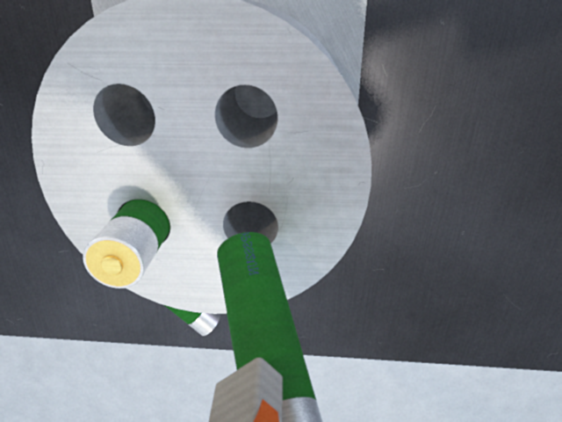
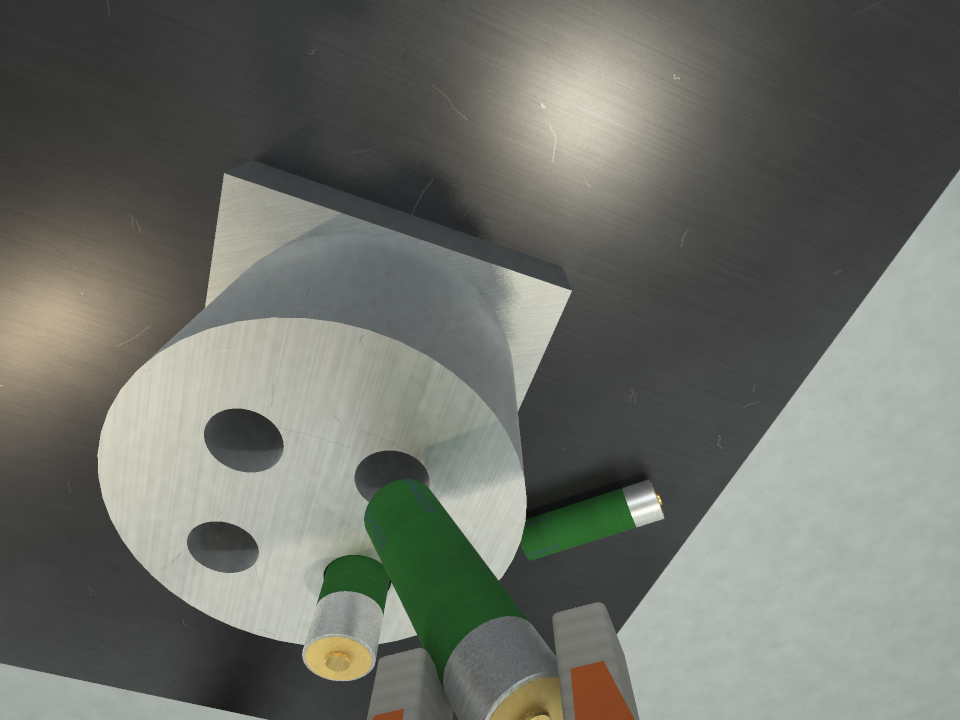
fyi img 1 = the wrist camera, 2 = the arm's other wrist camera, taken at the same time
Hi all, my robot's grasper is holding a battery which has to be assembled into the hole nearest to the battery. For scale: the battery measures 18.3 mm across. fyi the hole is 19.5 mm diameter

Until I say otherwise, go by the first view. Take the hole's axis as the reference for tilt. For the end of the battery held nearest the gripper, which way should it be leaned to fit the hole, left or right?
left
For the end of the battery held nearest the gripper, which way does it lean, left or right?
right
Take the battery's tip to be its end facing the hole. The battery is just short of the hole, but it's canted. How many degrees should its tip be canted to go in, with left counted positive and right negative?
-21°
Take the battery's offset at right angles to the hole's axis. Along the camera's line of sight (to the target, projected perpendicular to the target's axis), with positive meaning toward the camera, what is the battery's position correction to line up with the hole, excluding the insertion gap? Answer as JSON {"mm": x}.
{"mm": 3.8}
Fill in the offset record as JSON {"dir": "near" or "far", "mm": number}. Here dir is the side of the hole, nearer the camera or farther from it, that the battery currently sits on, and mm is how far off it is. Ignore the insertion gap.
{"dir": "far", "mm": 3.8}
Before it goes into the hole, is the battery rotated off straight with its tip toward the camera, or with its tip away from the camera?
It's rotated with its tip toward the camera.
